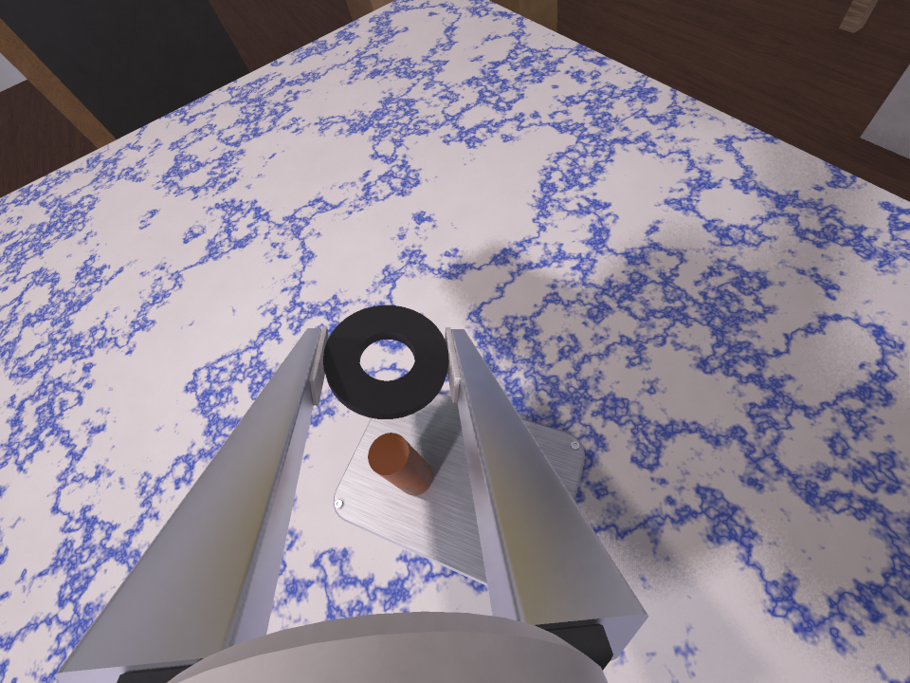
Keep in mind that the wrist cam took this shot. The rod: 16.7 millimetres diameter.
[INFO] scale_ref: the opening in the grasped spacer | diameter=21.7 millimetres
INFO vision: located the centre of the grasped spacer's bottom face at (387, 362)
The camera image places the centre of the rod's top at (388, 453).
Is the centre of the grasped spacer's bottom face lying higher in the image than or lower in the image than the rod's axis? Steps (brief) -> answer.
Leading end at (387, 362), rod at (388, 453)
Gap along the axis ≈ 14.3 mm
Pushed straight on, it lands at (398, 377)
Its miss has a component of 75.4 px up in the image
Scale that way ≈ 2.33 px/mm
Offset = 75.4 / 2.33 = 32.4 mm
Final answer: higher
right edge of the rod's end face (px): (408, 452)
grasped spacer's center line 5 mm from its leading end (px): (387, 356)
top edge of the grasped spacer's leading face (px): (392, 313)
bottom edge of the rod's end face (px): (386, 475)
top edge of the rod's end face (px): (389, 432)
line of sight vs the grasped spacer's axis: 28°
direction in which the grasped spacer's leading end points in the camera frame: [-0.12, 0.52, 0.85]
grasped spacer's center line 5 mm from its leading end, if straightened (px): (383, 356)
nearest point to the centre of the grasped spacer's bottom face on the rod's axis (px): (375, 442)
